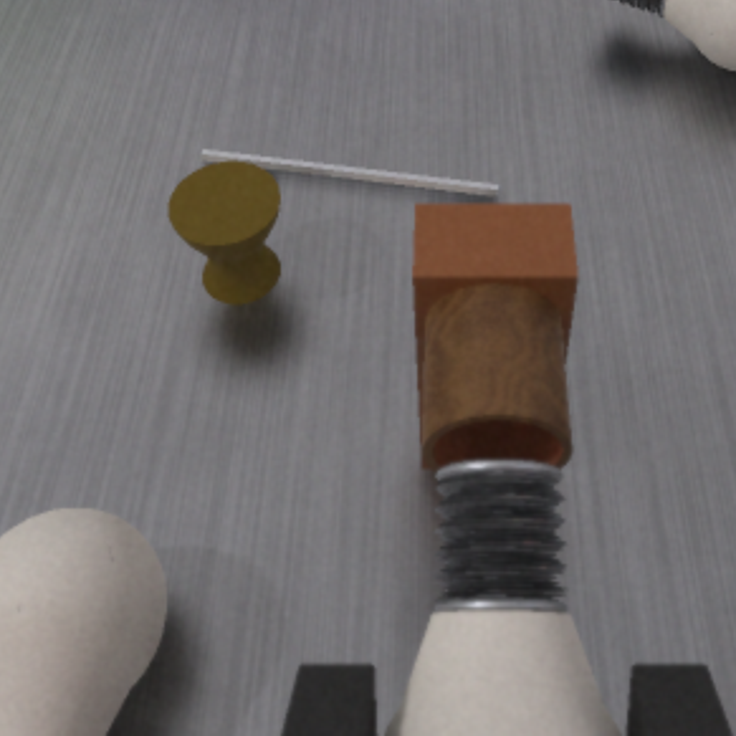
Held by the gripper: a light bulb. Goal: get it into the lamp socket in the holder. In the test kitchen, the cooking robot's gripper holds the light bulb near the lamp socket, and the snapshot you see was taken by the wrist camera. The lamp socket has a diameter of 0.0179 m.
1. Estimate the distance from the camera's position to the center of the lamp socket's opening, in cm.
14.7 cm
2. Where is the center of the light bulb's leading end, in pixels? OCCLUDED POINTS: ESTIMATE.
[499, 471]
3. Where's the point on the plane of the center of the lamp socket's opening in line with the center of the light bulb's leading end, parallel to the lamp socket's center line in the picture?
[498, 435]
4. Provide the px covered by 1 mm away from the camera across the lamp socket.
3.5
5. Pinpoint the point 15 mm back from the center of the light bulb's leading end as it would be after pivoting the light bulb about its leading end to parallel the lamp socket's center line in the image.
[503, 588]
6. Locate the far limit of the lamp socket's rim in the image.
[498, 482]
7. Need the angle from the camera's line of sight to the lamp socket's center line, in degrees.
63
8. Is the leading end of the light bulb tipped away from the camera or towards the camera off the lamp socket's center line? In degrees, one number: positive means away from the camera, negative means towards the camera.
-16
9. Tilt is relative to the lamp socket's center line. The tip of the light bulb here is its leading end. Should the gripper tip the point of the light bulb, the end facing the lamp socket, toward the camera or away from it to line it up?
Away from it
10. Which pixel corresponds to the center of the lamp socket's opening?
[497, 452]
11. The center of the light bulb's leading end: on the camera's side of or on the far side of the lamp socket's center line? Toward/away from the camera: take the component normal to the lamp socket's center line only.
Camera's side
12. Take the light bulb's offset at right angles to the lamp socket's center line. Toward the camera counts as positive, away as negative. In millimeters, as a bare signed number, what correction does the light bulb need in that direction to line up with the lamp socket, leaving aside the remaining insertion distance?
-5
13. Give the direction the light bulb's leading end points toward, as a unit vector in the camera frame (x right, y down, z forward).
[0.01, -0.88, 0.47]
